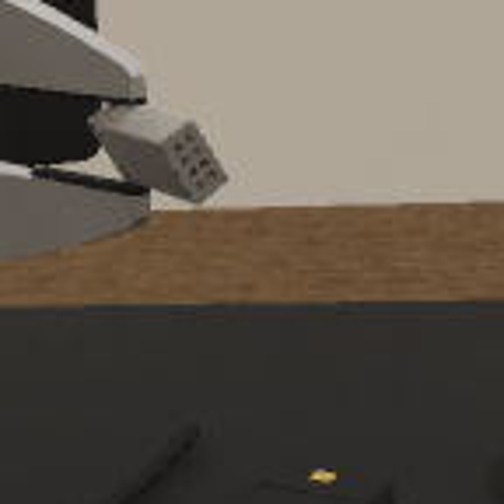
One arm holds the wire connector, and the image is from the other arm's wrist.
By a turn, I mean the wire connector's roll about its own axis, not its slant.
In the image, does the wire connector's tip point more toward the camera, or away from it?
toward
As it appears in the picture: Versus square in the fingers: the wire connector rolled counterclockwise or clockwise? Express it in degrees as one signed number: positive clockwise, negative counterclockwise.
-31
